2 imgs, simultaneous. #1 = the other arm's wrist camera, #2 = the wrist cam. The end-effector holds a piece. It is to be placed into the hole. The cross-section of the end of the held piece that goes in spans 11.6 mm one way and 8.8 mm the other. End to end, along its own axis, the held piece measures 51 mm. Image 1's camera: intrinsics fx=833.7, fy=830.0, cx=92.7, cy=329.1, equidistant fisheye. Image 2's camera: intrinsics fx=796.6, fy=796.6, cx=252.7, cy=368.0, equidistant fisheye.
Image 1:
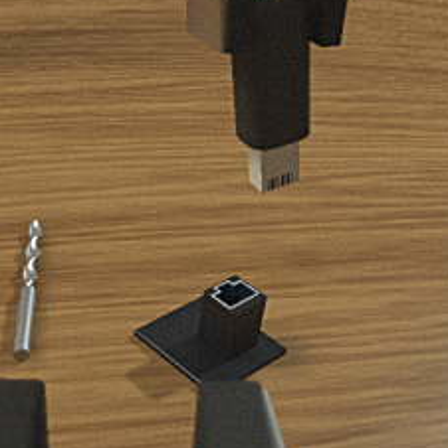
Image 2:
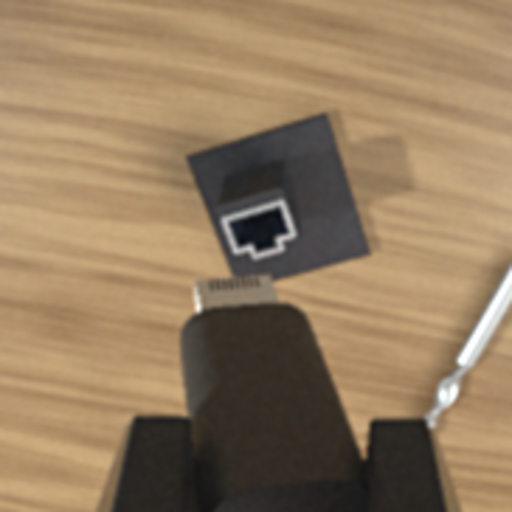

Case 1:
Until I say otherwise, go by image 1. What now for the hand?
Swing the piece's rear end 9 degrees to the right and 5 degrees away from the viewer, pivoting on its leading end. Twist it 18 degrees anticlockwise, as seen from its rear end. Move the piece 5 mm to the left and 4 mm away from the viewer. Then slide it straight in.
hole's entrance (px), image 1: (235, 294)
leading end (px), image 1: (274, 182)
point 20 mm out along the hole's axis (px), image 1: (245, 239)
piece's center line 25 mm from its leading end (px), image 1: (272, 100)
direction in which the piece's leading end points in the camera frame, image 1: [0.15, 0.72, 0.68]
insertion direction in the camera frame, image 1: [-0.04, 0.76, 0.65]
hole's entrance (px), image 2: (258, 227)
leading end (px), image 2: (232, 295)
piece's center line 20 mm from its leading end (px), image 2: (250, 365)
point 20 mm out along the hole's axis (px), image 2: (254, 269)
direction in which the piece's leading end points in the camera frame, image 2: [-0.14, -0.55, 0.82]
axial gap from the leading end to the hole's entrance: 42 mm
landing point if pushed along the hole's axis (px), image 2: (248, 199)
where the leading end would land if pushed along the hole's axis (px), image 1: (251, 305)
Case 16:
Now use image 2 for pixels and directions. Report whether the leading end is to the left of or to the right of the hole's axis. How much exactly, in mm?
3 mm left
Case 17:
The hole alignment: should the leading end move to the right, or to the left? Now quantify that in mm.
3 mm right
